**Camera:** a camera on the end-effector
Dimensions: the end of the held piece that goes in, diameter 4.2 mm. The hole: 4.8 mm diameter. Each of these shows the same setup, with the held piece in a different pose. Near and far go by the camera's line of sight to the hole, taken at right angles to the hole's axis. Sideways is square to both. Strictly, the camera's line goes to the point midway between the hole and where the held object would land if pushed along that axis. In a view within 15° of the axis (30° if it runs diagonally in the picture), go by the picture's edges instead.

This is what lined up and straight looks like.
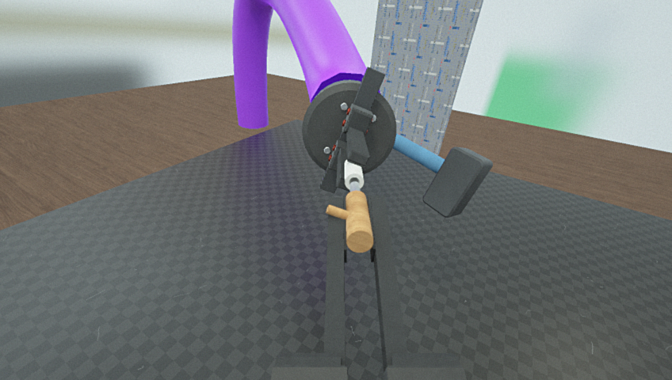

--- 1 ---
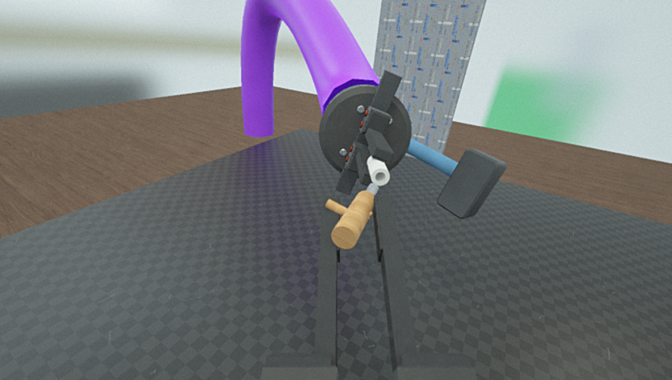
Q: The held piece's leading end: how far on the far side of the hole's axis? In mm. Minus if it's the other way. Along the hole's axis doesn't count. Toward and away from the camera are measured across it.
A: 0
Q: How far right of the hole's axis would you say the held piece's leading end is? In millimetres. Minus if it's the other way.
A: -4
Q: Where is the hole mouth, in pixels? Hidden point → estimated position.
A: (380, 177)
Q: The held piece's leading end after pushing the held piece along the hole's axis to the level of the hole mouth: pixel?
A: (372, 180)
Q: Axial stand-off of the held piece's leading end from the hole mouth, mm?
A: 8 mm

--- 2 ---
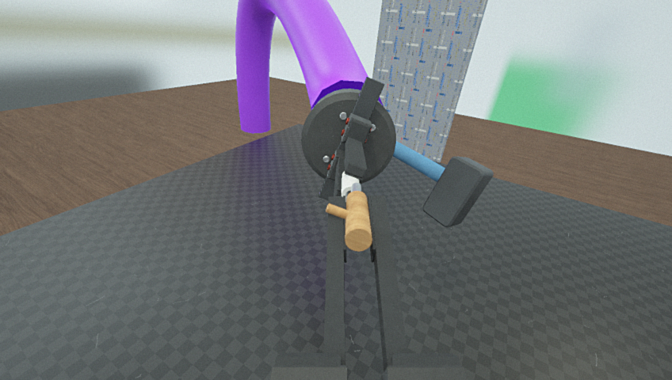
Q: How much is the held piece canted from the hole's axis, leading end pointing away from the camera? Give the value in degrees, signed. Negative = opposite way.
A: 1
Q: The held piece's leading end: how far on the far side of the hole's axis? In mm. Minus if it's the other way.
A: -4
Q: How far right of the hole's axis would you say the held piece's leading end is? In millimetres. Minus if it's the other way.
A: 2
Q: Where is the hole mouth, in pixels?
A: (350, 195)
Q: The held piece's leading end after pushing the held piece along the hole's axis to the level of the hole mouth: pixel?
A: (356, 186)
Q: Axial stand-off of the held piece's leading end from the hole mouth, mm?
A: 0 mm

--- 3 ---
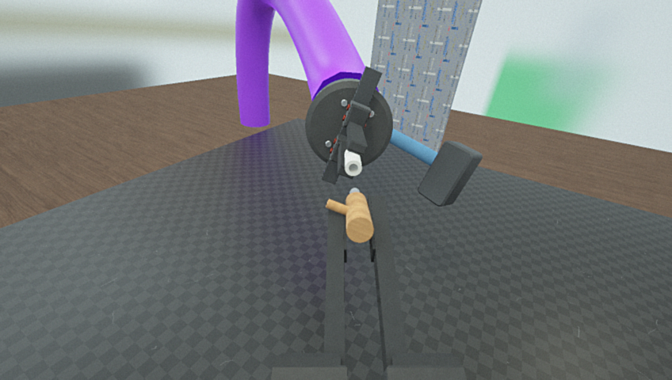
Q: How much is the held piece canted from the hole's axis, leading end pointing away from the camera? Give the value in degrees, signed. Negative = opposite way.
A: 10
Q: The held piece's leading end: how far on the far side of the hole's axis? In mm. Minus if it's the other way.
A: 3
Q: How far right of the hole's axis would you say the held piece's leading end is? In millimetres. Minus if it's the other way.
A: 0
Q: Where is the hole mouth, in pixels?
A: (353, 168)
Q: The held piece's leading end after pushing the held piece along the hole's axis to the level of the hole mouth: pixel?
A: (353, 174)
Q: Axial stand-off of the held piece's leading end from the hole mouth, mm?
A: 21 mm

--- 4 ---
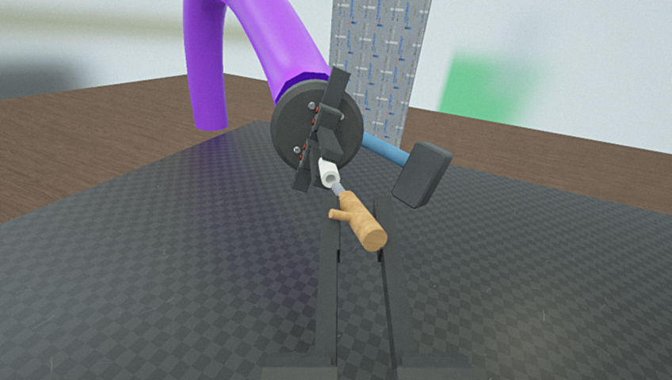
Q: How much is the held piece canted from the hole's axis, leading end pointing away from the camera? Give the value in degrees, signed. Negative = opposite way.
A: -3
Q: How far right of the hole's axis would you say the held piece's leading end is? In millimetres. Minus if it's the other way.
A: 1
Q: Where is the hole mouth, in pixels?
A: (330, 179)
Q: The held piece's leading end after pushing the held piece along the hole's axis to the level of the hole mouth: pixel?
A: (333, 178)
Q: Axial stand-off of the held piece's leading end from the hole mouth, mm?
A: 8 mm

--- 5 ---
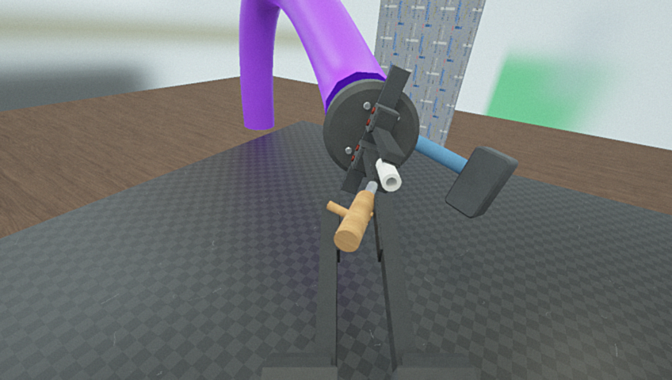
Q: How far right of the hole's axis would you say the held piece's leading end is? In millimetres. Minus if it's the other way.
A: -8
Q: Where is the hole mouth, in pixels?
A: (391, 182)
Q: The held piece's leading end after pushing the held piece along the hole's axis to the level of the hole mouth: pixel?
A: (372, 184)
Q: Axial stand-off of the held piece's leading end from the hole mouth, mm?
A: 1 mm

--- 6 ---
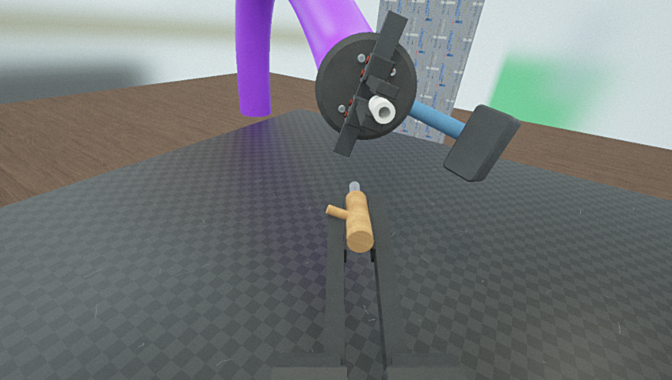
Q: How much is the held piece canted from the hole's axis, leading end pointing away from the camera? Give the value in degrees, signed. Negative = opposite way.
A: 0
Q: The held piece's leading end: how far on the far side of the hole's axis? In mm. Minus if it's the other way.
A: 26
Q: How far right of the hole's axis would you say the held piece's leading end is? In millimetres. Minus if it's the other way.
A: -20
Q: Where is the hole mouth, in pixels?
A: (384, 112)
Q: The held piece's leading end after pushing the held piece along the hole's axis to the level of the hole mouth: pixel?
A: (354, 183)
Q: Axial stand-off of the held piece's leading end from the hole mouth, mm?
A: Can't tell exactly from nearly end-on: about 0 to 5 mm. A side view would settle it.

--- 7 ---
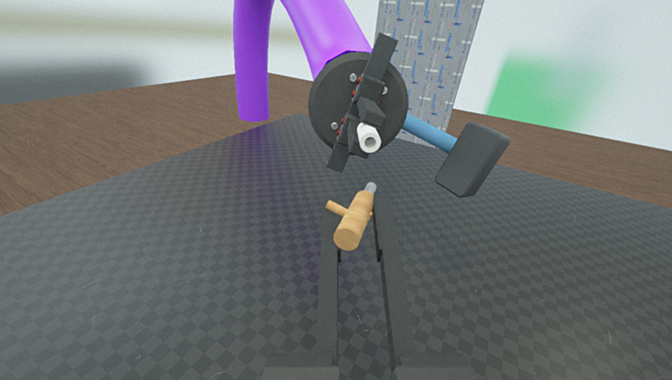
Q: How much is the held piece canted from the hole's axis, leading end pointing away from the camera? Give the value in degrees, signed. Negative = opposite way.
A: 5
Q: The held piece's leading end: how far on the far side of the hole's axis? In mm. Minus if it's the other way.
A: 19
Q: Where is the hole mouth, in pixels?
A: (370, 142)
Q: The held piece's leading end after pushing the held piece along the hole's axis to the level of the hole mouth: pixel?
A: (371, 185)
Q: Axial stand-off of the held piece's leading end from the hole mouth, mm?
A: 1 mm
